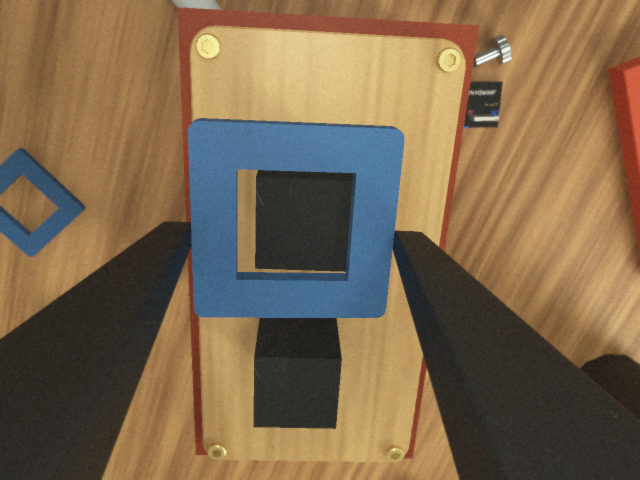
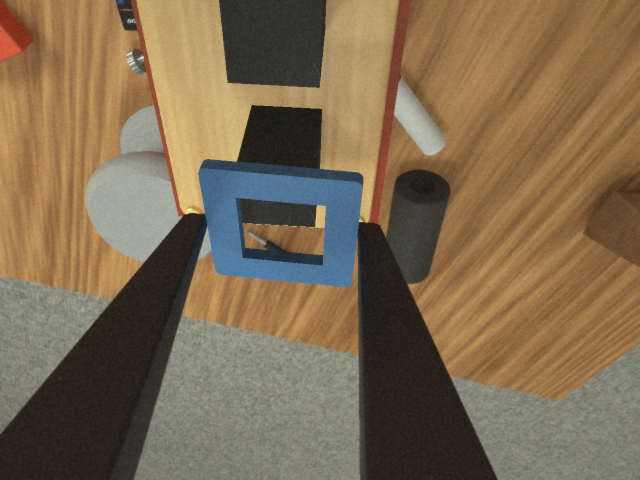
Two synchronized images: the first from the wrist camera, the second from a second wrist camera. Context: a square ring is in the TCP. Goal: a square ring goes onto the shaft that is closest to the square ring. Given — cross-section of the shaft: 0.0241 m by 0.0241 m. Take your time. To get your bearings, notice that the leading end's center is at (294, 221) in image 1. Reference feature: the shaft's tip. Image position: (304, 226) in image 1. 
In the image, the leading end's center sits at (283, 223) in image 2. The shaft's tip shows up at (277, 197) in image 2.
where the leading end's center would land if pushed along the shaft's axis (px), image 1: (294, 211)

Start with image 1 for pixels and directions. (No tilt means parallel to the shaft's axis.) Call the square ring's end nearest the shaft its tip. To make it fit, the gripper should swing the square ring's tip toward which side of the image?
Right

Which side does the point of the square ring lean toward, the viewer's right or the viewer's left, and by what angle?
The viewer's left, 3°
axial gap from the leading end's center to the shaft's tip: 8 mm

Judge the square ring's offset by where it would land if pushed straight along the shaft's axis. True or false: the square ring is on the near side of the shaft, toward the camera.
True

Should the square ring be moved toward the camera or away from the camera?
away from the camera
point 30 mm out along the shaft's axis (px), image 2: (265, 269)
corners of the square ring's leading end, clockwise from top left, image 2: (201, 157), (364, 172), (352, 277), (219, 264)

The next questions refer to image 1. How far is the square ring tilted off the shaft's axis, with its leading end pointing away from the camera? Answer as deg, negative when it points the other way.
1
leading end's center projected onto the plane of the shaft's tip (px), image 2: (286, 207)
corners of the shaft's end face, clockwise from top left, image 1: (256, 176), (356, 181), (349, 271), (255, 268)
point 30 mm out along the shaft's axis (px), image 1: (305, 279)

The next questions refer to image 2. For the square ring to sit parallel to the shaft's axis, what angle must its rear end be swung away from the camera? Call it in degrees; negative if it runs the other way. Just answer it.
-1

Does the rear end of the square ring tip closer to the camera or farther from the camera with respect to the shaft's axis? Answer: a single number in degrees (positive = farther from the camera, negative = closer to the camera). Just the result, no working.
1
